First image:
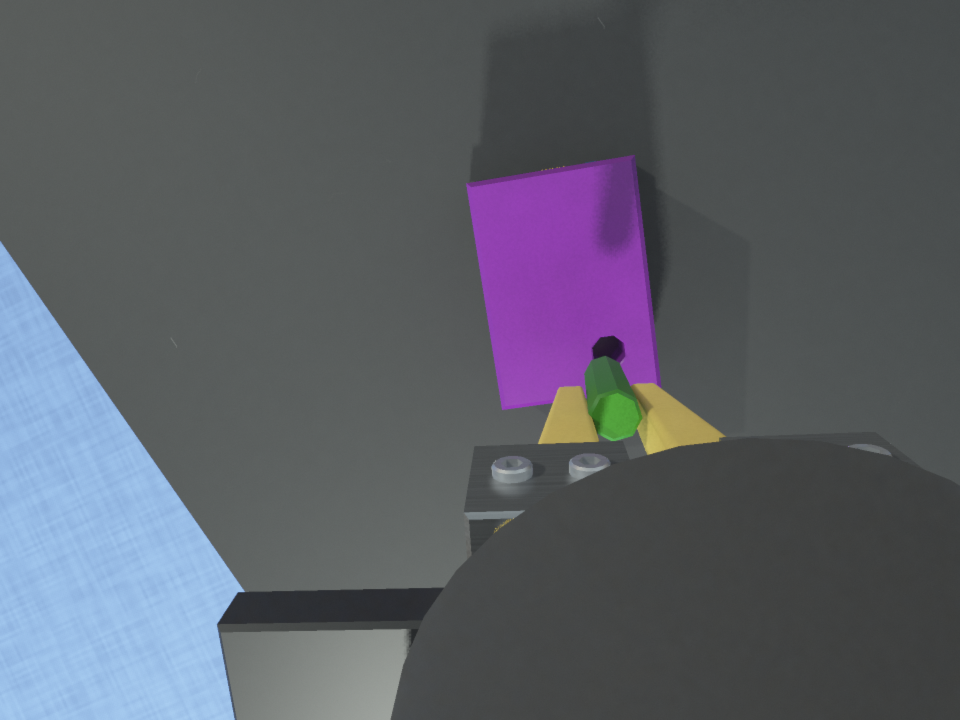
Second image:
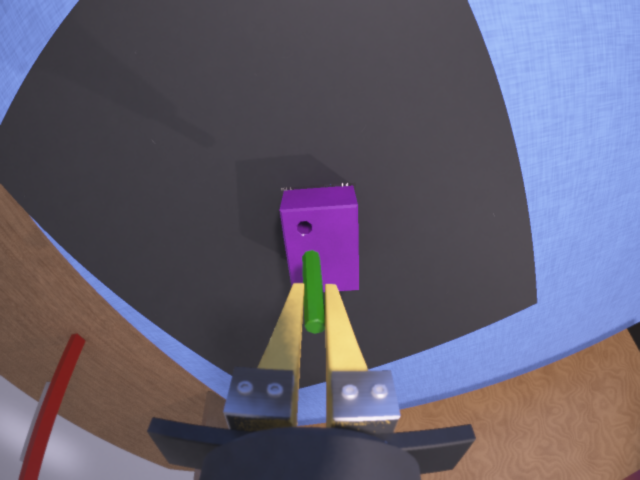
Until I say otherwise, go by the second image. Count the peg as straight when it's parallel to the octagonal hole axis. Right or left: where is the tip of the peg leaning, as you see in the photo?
left
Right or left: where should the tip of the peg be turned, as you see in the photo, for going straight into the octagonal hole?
right
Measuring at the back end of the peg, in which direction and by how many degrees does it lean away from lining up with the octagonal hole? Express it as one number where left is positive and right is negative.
-3°
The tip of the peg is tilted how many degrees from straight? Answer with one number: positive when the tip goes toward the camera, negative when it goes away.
+4°
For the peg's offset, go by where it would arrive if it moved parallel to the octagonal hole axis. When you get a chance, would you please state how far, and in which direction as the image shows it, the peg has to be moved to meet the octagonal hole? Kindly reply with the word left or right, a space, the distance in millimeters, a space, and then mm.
left 4.5 mm
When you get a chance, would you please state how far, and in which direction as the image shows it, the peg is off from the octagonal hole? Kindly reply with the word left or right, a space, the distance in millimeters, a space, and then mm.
right 4.5 mm
